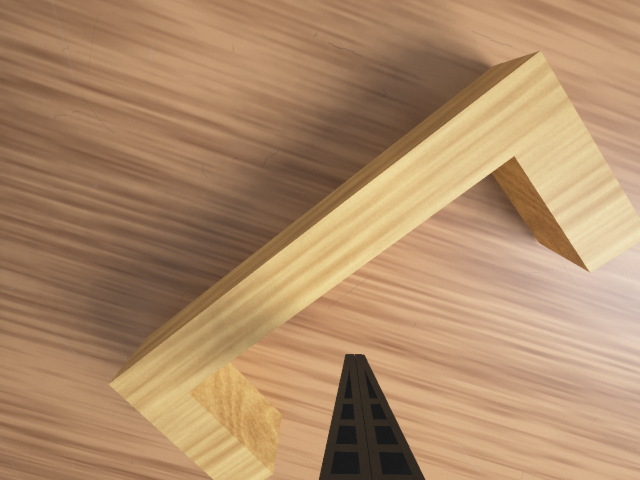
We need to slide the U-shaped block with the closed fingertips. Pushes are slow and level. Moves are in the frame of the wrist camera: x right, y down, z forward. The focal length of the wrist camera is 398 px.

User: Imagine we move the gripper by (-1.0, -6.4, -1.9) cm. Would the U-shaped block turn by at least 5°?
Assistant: No.
